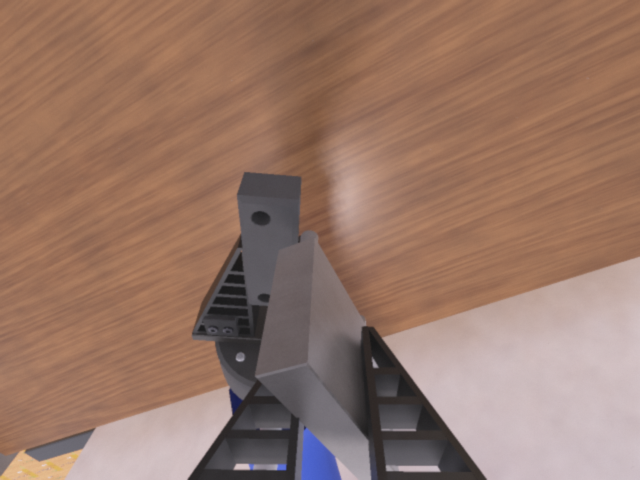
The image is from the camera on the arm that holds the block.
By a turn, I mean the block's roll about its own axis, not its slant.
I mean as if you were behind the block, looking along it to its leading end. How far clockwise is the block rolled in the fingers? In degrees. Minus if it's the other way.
-23
